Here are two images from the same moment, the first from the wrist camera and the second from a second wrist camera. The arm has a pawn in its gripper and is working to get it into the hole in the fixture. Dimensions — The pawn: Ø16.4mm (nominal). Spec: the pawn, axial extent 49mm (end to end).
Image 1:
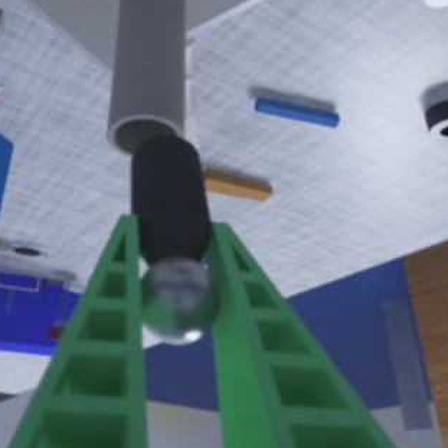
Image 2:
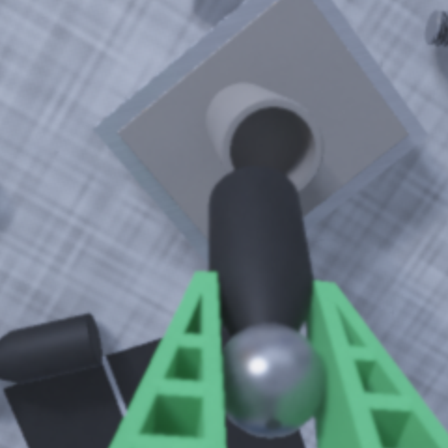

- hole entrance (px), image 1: [145, 138]
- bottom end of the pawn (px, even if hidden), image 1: [165, 163]
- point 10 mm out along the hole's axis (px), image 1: [143, 171]
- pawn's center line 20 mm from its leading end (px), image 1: [170, 219]
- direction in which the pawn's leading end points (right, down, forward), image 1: [-0.02, -0.59, 0.81]
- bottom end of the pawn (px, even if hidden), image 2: [254, 203]
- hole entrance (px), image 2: [272, 150]
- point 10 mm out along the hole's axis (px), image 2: [280, 157]
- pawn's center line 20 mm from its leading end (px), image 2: [260, 275]
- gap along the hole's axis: 12.3 mm
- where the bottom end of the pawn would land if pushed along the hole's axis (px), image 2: [246, 189]
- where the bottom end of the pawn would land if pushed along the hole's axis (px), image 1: [166, 121]
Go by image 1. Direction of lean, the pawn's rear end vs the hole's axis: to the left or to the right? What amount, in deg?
3° right
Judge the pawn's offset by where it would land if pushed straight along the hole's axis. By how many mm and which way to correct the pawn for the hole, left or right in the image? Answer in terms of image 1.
5.1 mm left
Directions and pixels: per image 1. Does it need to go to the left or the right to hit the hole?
left
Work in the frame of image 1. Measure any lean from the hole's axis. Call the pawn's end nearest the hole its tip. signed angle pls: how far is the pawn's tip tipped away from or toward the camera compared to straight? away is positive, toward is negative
+22°
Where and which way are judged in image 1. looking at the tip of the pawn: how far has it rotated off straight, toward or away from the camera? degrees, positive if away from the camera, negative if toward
+22°
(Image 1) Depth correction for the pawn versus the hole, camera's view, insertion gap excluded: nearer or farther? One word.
farther
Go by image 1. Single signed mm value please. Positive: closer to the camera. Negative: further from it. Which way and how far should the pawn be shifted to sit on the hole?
-7.7
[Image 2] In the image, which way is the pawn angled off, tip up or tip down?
Tip up
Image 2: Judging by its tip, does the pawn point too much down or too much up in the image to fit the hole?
up
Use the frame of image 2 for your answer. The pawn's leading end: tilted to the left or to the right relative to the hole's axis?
right
